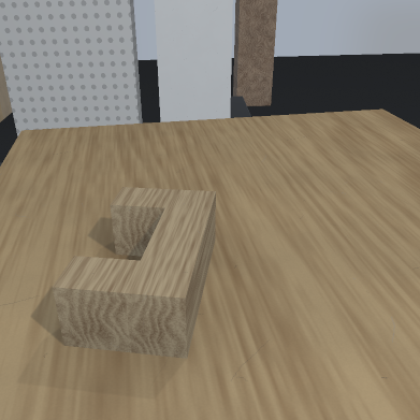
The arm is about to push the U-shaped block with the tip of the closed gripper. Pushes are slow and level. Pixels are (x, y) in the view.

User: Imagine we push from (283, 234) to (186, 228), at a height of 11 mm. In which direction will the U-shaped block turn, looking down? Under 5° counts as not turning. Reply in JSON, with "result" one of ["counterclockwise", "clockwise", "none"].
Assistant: {"result": "counterclockwise"}

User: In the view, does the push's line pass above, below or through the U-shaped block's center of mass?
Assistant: Above it

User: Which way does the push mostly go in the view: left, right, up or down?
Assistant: left
